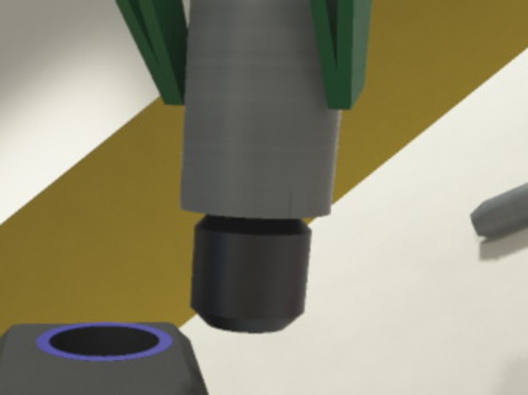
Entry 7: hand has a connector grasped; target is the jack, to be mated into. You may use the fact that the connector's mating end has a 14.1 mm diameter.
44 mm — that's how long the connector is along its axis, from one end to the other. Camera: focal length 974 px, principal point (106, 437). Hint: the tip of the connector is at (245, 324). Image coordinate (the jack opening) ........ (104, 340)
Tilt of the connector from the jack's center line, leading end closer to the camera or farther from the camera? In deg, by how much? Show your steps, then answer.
If it were straight, the connector would be seen about 75° from end-on
It's seen about 78° from end-on
Its tail end leans 78 - 75 = 3° farther from the camera, so its leading end points closer to the camera
Final answer: 3° closer
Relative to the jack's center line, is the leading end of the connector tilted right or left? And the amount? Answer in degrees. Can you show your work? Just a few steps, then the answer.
Leading end at (245, 324)
30 mm back along its center line: (264, 67)
If it were straight, that would be at (257, 66)
The difference has a component of 8.5 px right
At about 8.87 px/mm, that's 8.5 / 8.87 = 1.0 mm
Its tail end leans asin(1.0 / 30) = 2° that way, so its leading end points left
Final answer: 2° left
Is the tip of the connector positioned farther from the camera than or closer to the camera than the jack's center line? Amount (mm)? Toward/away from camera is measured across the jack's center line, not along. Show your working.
Leading end at (245, 324), jack at (104, 340)
Gap along the axis ≈ 3.0 mm
Pushed straight in, it lands at (244, 347)
Its miss has a component of 5.7 px closer to the camera
Scale that way ≈ 2.23 px/mm
Offset = 5.7 / 2.23 = 2.6 mm
Final answer: 2.6 mm closer
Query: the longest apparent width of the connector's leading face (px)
80
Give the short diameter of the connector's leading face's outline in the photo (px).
17
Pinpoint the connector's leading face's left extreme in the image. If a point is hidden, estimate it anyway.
(205, 322)
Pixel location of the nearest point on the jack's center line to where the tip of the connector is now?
(103, 317)
